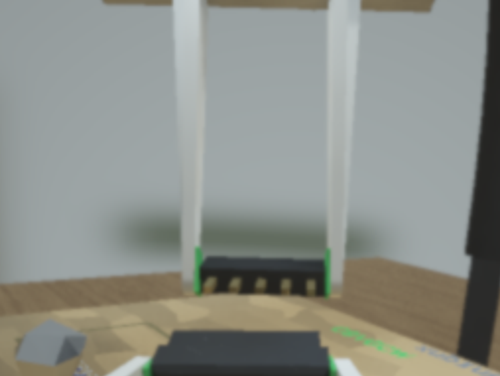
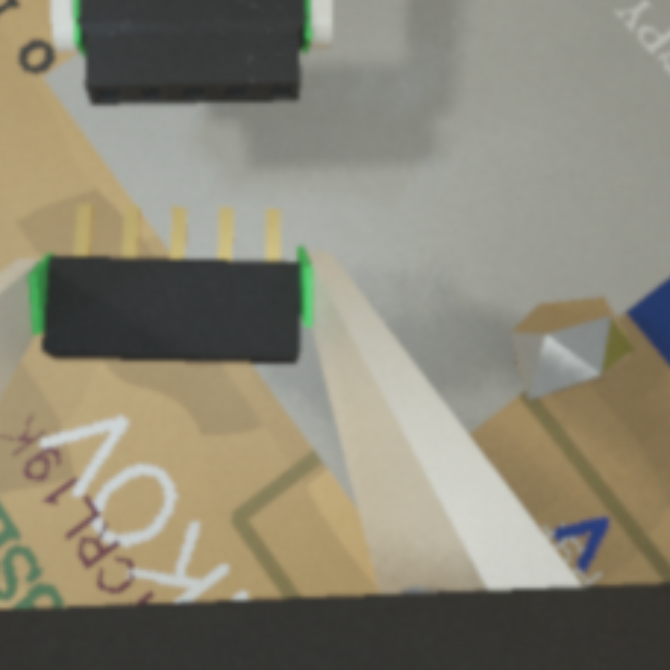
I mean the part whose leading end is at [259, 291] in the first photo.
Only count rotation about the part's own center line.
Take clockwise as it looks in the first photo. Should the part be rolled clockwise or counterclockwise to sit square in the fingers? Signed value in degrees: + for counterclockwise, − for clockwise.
0
